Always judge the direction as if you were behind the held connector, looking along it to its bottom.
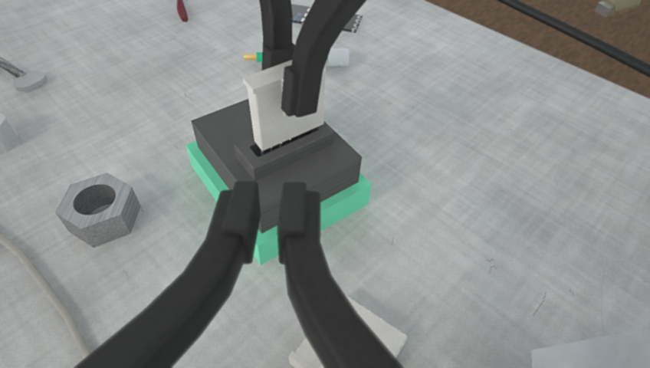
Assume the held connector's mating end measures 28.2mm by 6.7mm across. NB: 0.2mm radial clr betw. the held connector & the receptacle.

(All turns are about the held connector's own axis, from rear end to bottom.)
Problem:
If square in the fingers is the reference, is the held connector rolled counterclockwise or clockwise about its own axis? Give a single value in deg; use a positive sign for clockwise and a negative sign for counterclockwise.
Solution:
0
